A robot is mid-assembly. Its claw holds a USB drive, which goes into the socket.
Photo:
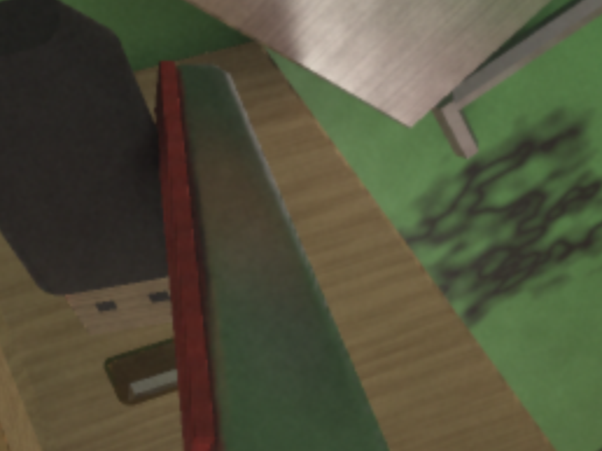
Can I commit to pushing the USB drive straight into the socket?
No. Tilt the USB drive's rear end 17° right and 10° to the far side, pivoting on its leading end. Twist it 20° counterclockwise, as seen from its rear end. Shift the USB drive 3.3 mm right and 1.4 mm to the far side. Then slide it straight in.

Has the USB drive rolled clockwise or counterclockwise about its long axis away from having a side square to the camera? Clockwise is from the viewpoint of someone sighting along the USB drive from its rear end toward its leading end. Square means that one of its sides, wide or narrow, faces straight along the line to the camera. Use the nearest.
Clockwise

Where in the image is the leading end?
[145, 307]

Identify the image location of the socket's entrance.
[170, 365]

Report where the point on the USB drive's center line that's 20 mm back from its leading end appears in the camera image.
[89, 205]

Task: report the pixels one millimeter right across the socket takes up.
9.2

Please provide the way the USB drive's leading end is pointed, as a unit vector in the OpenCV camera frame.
[0.31, 0.55, 0.78]

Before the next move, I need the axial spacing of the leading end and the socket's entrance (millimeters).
12.1 mm

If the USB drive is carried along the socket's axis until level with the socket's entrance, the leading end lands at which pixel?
[138, 372]
